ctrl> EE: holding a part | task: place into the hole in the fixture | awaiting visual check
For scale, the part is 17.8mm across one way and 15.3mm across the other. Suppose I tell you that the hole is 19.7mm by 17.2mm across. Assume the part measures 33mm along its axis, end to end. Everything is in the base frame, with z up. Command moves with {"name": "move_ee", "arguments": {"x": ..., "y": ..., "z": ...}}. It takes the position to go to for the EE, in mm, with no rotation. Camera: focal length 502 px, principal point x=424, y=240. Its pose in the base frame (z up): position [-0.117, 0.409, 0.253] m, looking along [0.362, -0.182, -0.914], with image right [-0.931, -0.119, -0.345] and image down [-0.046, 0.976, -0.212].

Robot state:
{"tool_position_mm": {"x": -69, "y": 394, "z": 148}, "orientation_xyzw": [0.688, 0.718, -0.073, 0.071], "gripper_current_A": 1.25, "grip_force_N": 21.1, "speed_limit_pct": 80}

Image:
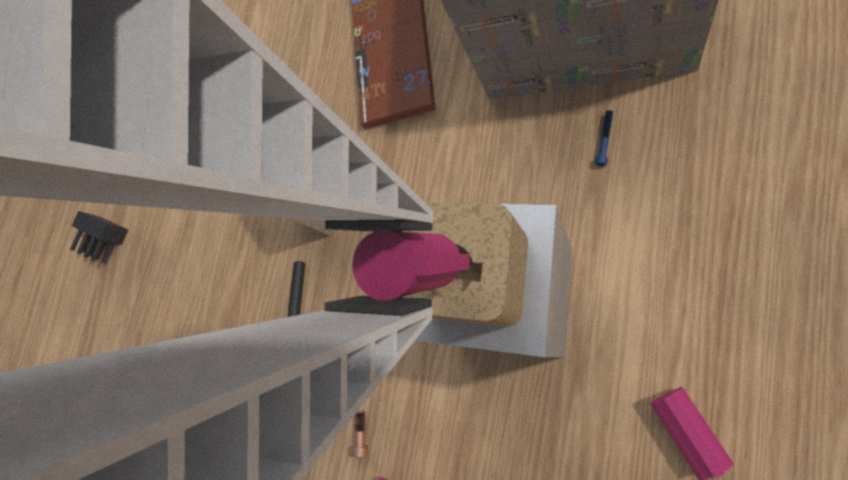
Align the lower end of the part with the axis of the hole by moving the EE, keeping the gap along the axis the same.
{"name": "move_ee", "arguments": {"x": -68, "y": 394, "z": 148}}
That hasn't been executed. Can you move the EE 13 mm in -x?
{"name": "move_ee", "arguments": {"x": -82, "y": 394, "z": 148}}
